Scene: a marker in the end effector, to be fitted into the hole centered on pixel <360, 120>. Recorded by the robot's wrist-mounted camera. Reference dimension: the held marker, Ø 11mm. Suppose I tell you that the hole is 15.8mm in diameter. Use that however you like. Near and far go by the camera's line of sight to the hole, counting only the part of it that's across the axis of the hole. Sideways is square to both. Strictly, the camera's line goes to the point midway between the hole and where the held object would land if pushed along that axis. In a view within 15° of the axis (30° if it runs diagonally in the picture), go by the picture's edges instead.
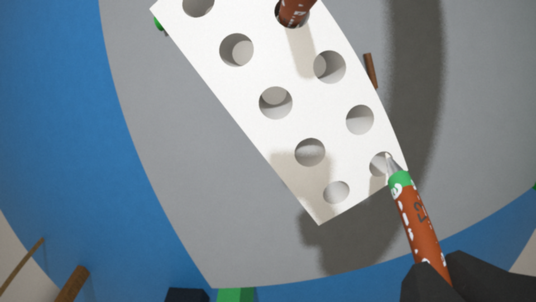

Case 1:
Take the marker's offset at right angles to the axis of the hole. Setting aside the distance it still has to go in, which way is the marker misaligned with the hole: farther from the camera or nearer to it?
Farther
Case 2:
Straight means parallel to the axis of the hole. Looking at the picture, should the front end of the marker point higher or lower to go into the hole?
lower
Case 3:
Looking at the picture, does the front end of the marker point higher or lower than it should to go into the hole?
higher
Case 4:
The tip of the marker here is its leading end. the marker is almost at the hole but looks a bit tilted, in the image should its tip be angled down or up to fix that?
its tip should be angled down.
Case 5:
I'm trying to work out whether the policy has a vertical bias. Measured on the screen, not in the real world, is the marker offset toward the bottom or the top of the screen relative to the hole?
Bottom
